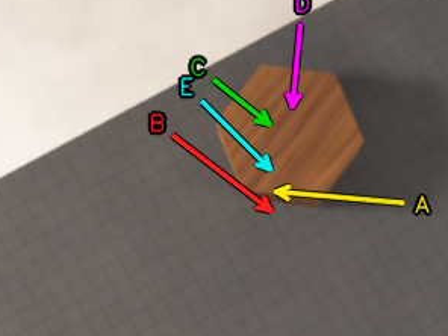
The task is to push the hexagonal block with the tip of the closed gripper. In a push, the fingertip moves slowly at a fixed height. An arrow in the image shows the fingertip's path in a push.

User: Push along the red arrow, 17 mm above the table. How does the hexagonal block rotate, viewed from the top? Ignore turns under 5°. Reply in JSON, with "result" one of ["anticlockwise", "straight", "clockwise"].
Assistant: {"result": "anticlockwise"}
